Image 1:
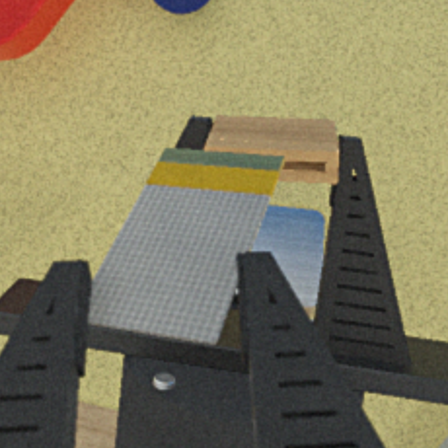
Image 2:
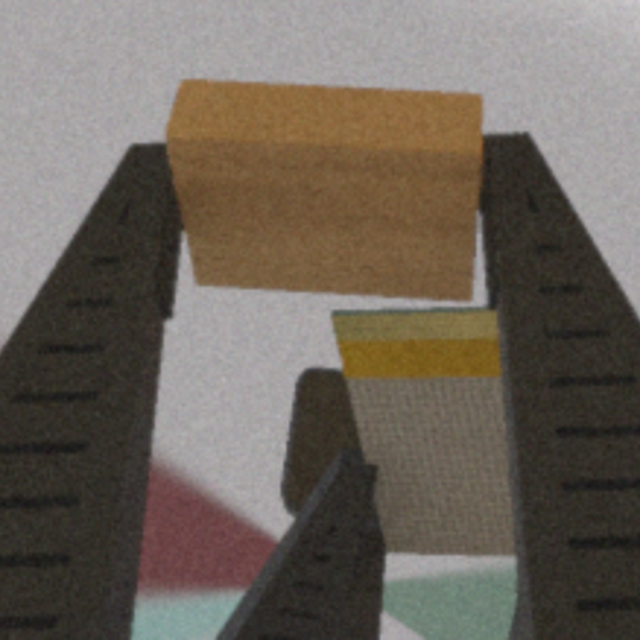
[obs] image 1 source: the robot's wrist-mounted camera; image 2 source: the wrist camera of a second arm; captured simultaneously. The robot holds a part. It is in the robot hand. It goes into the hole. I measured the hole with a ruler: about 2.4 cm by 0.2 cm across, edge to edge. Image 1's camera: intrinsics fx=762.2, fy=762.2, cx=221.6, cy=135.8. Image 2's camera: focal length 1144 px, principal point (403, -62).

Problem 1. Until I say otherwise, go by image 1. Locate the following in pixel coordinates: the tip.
(223, 154)
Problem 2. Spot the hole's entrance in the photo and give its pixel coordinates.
(270, 165)
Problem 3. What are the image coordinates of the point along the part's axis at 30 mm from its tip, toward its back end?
(165, 279)
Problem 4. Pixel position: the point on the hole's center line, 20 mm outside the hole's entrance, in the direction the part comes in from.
(266, 201)
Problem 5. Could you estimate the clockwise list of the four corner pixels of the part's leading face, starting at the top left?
(165, 147), (284, 156), (285, 160), (166, 152)
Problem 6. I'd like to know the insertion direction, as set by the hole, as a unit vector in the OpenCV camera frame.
[0.10, -0.32, 0.94]
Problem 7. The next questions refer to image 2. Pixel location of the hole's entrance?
(336, 263)
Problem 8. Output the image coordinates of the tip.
(415, 310)
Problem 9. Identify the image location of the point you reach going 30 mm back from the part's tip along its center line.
(454, 496)
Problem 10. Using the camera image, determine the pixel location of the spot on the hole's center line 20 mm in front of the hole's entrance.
(343, 363)
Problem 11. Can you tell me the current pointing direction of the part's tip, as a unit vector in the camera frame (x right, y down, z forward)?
[-0.19, -0.94, -0.28]
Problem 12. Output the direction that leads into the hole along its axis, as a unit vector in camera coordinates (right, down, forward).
[0.00, -0.77, -0.64]
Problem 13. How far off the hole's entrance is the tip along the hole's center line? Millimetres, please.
26.7 mm
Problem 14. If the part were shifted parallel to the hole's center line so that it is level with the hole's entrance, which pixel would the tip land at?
(415, 180)
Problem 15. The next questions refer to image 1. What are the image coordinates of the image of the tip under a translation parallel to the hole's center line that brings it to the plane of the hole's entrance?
(235, 112)
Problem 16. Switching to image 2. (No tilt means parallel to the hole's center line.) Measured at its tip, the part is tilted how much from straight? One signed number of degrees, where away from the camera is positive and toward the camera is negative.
+23.5°
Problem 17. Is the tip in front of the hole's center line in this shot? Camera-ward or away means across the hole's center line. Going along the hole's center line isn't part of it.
No
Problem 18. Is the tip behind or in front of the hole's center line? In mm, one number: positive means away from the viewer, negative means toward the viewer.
10.9
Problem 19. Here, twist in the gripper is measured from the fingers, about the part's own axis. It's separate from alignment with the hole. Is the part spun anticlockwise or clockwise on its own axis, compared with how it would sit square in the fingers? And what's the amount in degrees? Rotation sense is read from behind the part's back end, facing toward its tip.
Anticlockwise, 9.5 degrees
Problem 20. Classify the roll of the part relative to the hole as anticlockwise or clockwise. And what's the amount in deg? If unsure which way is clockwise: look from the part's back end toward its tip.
Anticlockwise, 6.2 degrees
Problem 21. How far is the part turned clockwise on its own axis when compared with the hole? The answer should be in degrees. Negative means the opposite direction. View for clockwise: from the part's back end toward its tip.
-6.2
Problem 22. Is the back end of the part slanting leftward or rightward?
It slants rightward.
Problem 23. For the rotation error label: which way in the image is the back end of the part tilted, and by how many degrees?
Right, 9.6°
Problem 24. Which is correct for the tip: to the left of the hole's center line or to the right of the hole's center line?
Right
